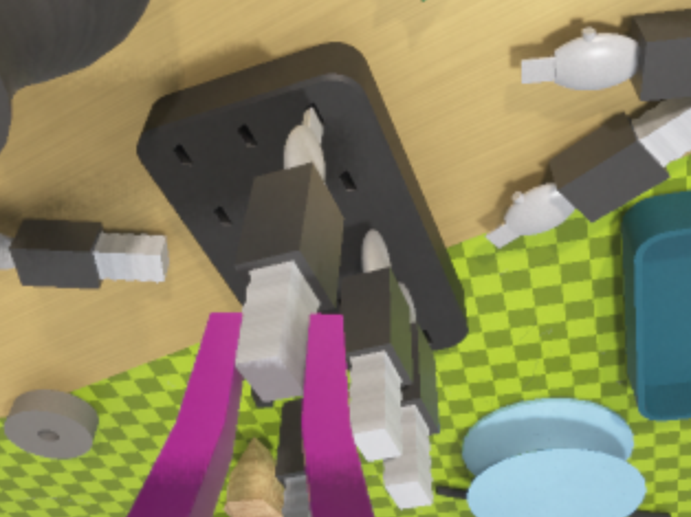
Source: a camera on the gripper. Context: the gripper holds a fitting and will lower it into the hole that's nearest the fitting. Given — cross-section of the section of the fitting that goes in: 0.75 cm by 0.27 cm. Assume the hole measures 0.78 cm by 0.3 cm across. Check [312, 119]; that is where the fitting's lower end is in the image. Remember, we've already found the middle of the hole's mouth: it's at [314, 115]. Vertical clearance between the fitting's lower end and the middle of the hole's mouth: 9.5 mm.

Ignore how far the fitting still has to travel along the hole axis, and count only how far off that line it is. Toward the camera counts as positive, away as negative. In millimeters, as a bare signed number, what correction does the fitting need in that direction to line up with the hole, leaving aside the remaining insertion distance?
-5.7
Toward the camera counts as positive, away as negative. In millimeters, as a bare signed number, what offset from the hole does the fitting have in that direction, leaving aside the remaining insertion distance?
5.7
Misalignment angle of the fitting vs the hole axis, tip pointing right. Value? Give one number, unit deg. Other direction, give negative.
1.7
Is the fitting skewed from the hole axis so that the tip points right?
Yes
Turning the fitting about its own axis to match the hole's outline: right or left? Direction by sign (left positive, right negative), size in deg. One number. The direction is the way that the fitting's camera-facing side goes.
-0.7
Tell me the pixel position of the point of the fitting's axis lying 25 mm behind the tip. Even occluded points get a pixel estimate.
[302, 181]
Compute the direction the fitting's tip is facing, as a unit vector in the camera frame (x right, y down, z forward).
[0.07, -0.66, 0.75]
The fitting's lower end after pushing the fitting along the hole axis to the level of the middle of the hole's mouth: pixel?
[315, 98]
